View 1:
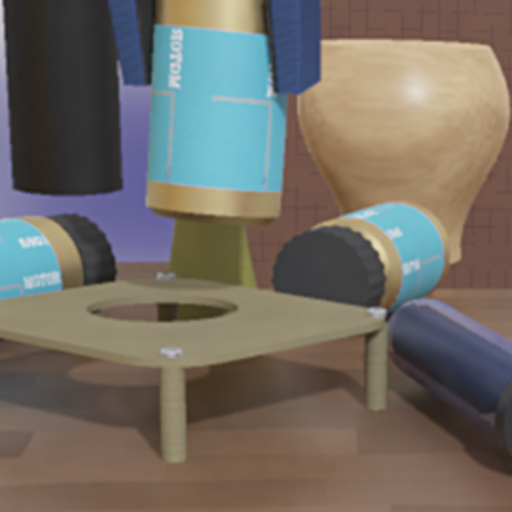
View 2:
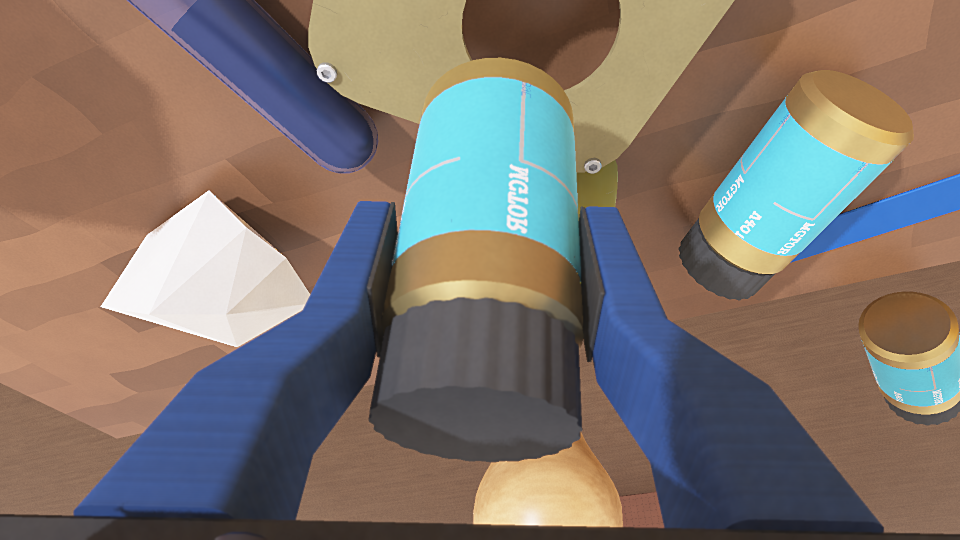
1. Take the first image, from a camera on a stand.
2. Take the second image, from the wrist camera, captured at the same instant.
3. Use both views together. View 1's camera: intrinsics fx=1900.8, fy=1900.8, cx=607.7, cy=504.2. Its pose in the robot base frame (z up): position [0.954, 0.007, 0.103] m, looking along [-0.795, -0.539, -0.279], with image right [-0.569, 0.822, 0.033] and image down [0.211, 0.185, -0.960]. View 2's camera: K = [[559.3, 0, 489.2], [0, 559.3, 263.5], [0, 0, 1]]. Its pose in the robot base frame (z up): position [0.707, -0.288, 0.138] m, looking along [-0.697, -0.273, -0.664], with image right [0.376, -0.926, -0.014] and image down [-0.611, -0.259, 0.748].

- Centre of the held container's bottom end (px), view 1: (212, 219)
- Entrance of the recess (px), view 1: (162, 308)
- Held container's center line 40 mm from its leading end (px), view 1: (222, 39)
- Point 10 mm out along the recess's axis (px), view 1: (161, 264)
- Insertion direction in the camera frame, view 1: [-0.03, 0.96, 0.28]
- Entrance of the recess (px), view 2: (540, 29)
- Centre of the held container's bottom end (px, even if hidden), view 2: (497, 117)
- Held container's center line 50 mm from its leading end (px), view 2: (481, 337)
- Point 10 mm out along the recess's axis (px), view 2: (543, 53)
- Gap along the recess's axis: 20 mm
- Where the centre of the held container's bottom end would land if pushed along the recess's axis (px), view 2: (498, 67)
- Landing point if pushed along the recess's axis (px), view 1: (215, 304)
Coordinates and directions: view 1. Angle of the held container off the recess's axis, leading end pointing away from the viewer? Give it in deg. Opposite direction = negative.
-4
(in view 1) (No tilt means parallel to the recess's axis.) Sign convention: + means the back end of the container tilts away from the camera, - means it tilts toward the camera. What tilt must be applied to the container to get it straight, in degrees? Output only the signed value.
-4
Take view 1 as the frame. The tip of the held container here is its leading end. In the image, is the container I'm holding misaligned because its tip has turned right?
No
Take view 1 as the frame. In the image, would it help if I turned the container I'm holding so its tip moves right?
Yes
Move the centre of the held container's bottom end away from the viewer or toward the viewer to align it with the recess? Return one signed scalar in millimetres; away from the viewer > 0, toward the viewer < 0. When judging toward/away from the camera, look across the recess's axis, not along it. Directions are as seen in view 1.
-4
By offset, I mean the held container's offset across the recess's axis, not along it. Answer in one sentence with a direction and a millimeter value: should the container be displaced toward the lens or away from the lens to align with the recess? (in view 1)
It should be displaced 4 mm toward the lens.
